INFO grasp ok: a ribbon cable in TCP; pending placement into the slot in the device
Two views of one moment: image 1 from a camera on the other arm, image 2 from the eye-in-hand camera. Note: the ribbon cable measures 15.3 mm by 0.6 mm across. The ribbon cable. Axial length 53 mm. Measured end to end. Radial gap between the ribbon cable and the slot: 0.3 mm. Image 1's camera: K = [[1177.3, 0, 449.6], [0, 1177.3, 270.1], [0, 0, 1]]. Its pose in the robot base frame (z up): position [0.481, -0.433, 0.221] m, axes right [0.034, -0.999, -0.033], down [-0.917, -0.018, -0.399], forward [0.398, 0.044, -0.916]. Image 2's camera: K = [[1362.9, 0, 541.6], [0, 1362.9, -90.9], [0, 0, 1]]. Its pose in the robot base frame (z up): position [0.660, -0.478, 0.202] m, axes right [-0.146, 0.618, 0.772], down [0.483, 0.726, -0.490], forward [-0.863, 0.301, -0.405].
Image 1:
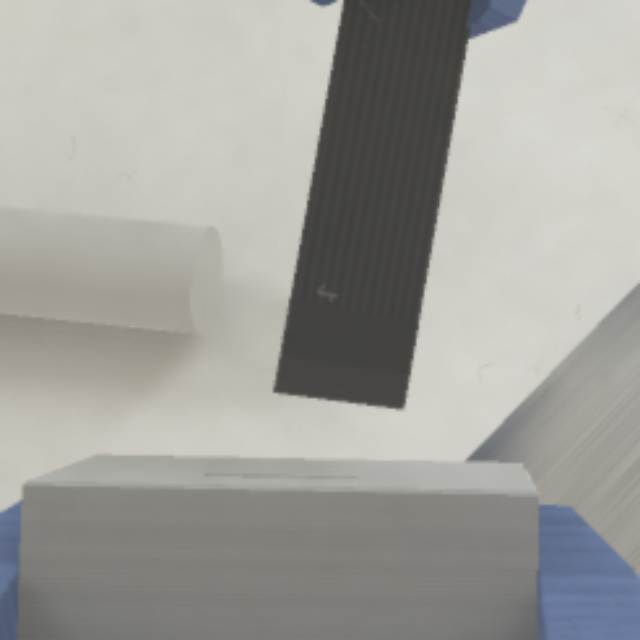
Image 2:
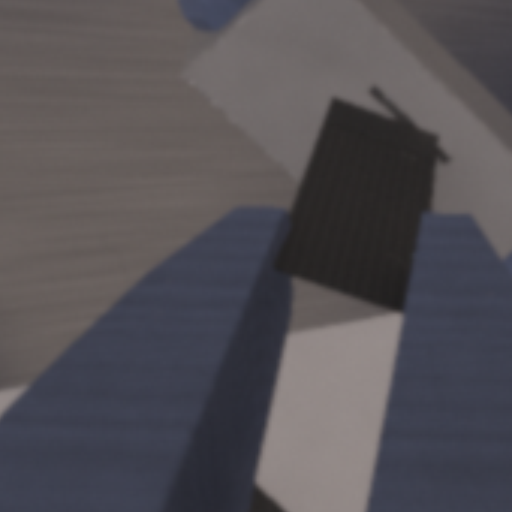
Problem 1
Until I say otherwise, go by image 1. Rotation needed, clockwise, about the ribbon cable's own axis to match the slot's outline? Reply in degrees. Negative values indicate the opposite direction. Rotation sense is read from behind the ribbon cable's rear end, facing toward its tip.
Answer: 26.6
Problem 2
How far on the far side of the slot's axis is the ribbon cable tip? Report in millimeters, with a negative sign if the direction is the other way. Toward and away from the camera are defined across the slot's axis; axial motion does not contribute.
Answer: -1.6
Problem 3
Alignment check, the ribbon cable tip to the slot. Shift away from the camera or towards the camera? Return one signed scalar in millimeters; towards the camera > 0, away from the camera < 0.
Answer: -1.6
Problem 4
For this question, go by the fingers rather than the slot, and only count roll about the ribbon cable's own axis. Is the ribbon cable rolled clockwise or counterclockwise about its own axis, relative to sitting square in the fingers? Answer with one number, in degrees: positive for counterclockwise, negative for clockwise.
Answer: -19.6
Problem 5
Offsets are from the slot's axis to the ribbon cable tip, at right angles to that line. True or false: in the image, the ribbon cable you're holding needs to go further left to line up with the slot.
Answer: True
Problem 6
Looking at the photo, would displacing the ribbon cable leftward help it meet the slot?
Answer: Yes
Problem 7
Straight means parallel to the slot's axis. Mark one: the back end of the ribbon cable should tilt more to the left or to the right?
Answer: left
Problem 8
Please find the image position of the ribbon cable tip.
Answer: (340, 401)
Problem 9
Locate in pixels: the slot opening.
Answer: (281, 476)
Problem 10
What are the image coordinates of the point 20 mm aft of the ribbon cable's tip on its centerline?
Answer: (371, 221)
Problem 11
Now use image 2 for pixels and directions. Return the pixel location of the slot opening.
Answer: (409, 126)
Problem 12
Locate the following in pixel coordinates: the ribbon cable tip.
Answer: (385, 117)
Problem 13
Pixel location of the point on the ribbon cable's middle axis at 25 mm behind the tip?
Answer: (369, 185)
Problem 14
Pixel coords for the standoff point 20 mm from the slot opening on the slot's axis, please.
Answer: (417, 192)
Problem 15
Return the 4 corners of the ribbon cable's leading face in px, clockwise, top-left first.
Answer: (332, 96), (439, 135), (437, 139), (330, 100)
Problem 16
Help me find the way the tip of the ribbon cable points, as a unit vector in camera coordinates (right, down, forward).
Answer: [-0.04, -0.17, 0.99]
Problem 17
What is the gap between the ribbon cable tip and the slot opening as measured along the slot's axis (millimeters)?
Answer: 8.4
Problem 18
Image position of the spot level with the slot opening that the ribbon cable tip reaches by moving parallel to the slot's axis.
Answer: (383, 92)
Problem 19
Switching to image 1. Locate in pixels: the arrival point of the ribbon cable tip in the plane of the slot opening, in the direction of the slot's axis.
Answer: (338, 478)
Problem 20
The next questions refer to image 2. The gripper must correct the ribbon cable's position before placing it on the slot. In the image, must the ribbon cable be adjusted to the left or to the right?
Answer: To the right
